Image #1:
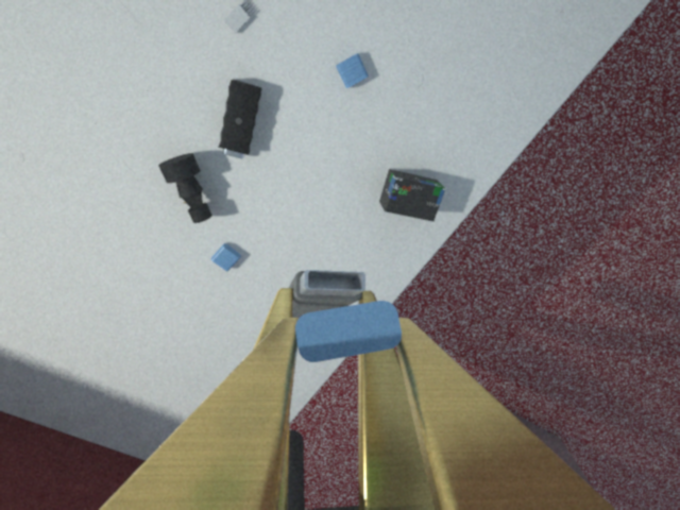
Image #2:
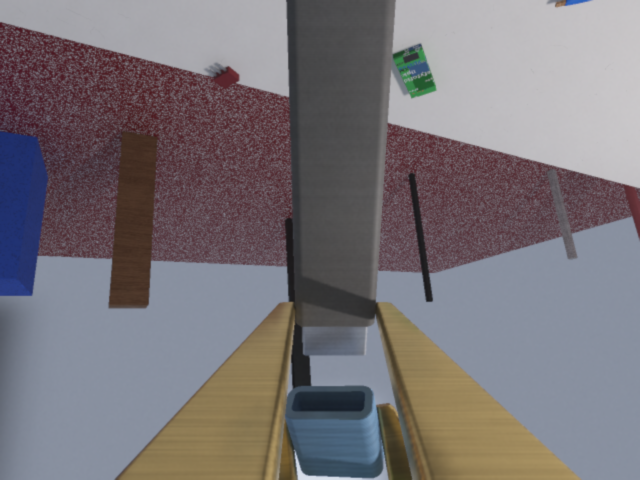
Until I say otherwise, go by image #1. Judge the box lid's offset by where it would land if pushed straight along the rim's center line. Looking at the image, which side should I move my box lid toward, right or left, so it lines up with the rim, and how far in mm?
Left, 2.1 mm
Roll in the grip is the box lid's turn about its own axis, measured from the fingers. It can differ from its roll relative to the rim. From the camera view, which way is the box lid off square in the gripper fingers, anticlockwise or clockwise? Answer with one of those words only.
anticlockwise
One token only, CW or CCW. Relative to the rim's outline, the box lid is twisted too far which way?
CCW
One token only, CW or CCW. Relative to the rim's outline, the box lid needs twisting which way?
CW
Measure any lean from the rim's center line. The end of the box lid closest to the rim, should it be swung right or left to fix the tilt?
It should be swung left.
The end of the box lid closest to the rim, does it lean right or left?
It leans right.
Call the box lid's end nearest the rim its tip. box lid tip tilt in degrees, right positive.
10
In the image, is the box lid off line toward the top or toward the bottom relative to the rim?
Toward the bottom
